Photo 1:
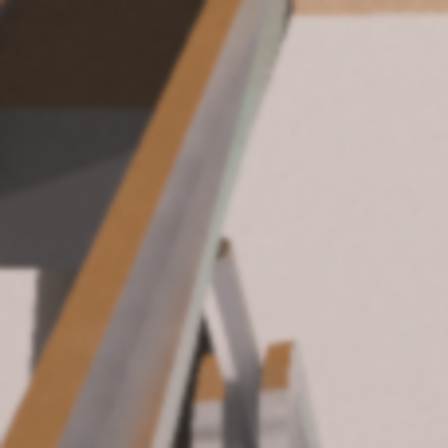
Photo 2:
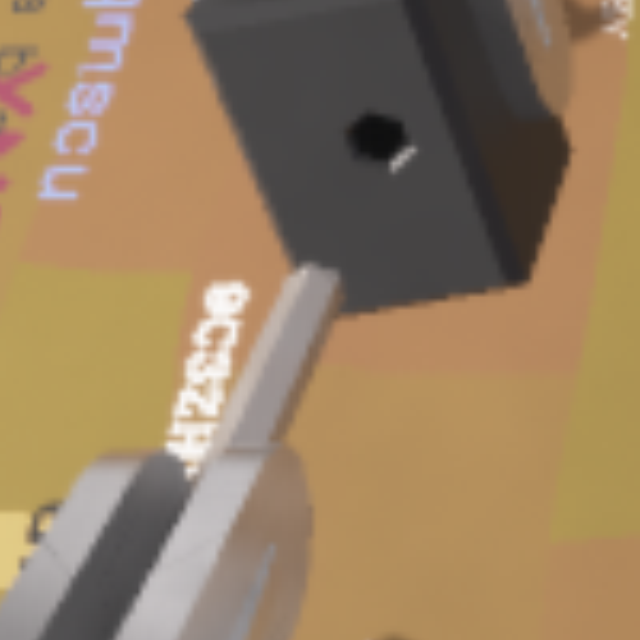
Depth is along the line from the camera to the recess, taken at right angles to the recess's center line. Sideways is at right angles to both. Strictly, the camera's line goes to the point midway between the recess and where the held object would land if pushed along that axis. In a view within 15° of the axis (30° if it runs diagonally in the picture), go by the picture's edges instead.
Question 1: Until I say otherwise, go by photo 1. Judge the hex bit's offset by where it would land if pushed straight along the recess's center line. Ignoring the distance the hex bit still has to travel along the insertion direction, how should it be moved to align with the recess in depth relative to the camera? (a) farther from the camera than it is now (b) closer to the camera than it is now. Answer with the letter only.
b
